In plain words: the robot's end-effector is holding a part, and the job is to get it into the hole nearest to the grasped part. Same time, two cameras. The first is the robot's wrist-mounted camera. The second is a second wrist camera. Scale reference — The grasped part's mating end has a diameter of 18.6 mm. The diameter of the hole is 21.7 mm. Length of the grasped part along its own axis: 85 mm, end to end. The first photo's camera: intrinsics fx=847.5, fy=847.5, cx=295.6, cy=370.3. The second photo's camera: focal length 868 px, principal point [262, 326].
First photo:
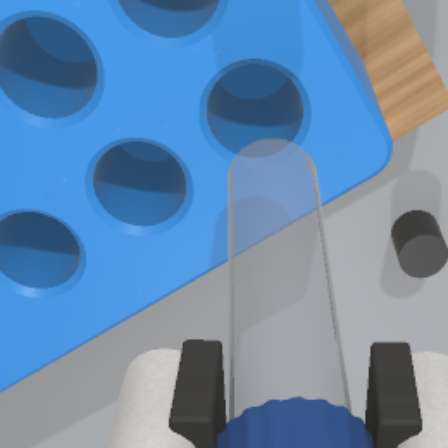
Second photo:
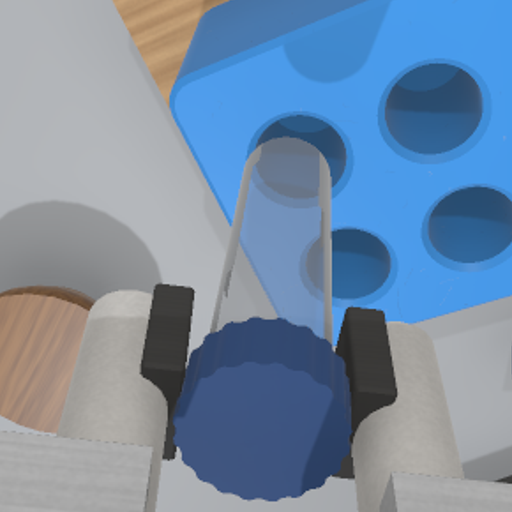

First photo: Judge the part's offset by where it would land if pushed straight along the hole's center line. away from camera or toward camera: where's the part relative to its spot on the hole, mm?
away from camera, 6 mm
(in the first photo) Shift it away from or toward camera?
Toward
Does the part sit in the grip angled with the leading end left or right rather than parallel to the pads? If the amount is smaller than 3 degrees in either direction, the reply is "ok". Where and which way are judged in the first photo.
left
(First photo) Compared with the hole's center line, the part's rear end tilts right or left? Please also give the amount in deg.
left, 1 degree
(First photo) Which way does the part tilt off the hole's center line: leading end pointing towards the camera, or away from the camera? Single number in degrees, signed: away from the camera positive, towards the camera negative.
-6
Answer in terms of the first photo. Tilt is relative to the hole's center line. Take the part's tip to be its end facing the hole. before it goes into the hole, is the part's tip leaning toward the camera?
yes
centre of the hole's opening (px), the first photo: [255, 115]
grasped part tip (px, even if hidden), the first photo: [272, 176]
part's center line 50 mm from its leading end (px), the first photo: [284, 336]
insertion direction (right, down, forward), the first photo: [-0.06, -0.62, 0.78]
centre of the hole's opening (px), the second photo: [300, 161]
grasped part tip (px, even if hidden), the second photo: [286, 177]
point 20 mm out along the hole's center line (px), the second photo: [295, 204]
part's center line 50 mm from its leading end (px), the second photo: [275, 296]
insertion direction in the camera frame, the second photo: [0.08, -0.62, 0.78]
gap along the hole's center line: 0.019 m
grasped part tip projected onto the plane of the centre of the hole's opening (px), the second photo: [291, 137]
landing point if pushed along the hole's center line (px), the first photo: [268, 139]
